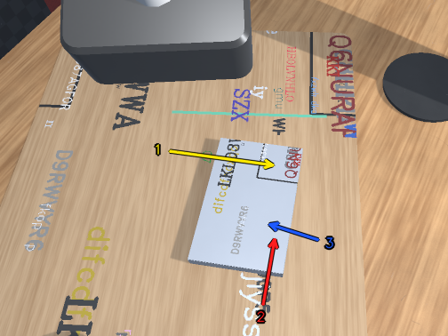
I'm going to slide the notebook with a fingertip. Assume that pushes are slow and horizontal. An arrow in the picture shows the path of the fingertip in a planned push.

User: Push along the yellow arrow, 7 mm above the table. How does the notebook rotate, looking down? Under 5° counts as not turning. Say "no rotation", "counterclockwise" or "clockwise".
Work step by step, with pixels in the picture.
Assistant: The push goes from (170, 151) to (272, 165).
In the picture, it goes mostly right.
The center of mass is at (249, 202).
The push's line passes above the center of mass.
Pushing right, above the center of mass, turns it clockwise.
Answer: clockwise
